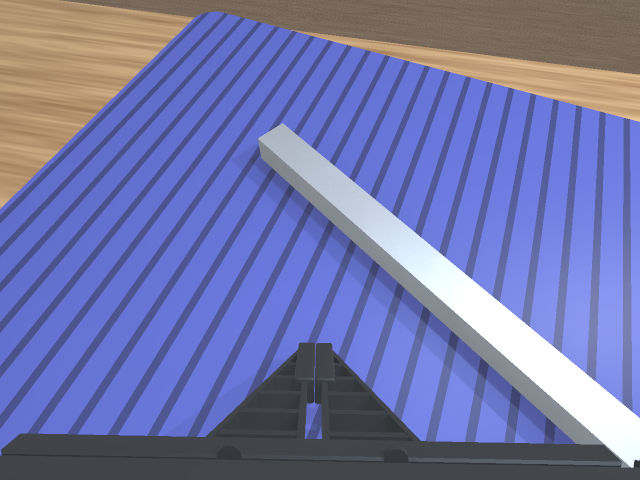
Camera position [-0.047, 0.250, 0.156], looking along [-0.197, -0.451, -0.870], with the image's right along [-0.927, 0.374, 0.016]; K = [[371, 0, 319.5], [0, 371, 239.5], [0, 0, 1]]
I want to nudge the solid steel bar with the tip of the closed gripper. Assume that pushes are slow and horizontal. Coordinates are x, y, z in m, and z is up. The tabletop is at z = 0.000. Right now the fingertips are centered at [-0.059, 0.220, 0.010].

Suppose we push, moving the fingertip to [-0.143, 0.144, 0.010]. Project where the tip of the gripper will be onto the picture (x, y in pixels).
[410, 155]

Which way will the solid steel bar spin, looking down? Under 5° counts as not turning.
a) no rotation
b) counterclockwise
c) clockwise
c
